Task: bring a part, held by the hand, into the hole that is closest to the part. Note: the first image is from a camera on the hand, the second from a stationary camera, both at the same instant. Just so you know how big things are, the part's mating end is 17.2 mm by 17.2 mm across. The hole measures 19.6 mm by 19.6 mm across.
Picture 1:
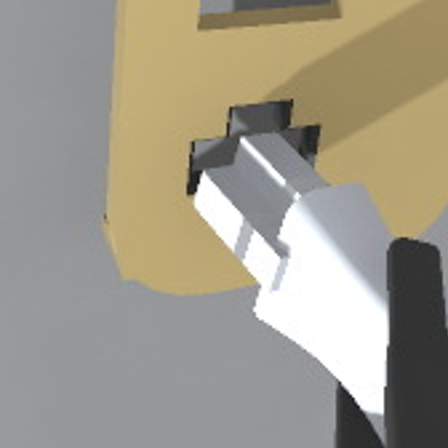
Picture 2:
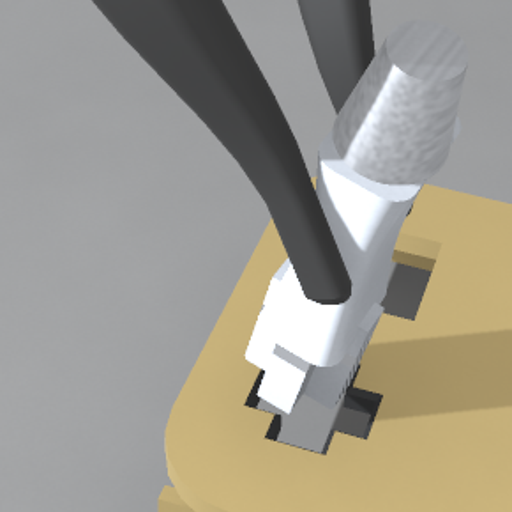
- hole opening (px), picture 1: (254, 159)
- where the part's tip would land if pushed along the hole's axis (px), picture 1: (233, 160)
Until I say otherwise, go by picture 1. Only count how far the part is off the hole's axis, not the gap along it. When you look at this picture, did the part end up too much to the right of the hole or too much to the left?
left
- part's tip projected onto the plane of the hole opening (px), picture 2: (294, 392)
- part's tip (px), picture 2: (296, 373)
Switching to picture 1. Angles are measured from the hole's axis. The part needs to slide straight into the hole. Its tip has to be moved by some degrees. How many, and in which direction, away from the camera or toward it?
7.9 degrees, away from the camera.
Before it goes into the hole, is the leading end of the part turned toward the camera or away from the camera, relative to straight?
toward
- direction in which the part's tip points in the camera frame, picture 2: [-0.23, 0.65, 0.72]
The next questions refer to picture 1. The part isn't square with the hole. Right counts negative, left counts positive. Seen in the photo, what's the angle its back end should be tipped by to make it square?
9.6°
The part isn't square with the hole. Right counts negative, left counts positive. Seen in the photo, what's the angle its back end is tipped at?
-9.6°
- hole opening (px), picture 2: (314, 400)
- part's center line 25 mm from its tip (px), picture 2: (334, 277)
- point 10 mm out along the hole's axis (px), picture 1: (277, 197)
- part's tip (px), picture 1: (243, 178)
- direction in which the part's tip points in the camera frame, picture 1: [-0.61, -0.53, 0.59]
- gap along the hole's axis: 4.8 mm
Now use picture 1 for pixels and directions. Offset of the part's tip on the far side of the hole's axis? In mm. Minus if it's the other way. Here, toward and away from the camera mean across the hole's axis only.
-2.2
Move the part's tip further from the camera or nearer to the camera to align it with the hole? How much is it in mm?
2.2 mm further
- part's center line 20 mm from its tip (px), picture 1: (317, 258)
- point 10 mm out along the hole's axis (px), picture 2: (317, 359)
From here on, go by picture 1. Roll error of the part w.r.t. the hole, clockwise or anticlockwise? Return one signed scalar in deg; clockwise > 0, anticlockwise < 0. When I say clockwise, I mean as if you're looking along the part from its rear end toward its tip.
9.5
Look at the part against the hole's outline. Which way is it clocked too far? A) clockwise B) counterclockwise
A
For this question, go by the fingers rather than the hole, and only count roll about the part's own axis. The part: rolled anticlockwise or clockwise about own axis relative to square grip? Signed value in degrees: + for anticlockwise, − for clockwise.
0.0
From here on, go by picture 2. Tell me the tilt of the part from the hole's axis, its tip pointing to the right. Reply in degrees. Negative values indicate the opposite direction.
-11.3
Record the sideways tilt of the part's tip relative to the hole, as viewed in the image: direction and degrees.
Left, 11.3°
